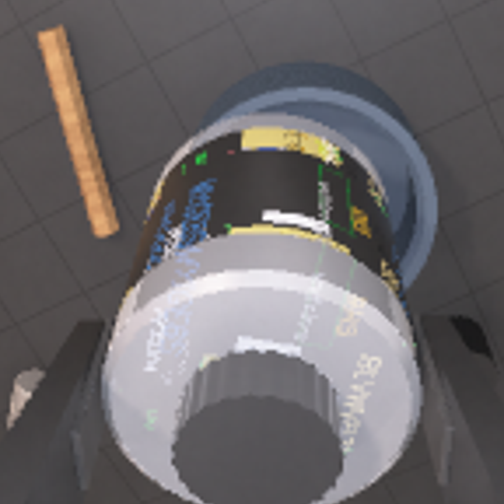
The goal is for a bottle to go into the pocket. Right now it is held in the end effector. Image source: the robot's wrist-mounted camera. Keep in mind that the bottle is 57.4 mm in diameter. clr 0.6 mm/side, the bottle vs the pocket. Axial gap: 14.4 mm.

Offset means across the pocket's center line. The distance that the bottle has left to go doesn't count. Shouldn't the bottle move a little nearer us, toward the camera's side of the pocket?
No

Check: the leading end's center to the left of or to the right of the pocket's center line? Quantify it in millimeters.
left, 9.0 mm

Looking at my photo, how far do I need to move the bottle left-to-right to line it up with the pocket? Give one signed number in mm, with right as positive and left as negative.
+9.0 mm

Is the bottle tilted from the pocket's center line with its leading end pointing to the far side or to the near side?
near side

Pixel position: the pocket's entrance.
[306, 217]

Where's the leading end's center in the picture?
[270, 219]

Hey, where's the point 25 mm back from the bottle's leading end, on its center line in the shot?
[267, 274]

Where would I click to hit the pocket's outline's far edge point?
[303, 316]

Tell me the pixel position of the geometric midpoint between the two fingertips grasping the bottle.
[262, 342]

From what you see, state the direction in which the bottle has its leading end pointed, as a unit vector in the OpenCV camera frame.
[0.05, -0.46, 0.89]

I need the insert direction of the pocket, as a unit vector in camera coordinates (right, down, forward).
[0.05, -0.35, 0.93]

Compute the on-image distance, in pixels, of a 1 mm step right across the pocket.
3.9

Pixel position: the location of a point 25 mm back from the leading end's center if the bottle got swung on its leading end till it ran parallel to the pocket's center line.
[267, 262]

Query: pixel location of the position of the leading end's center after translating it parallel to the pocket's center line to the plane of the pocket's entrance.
[271, 199]
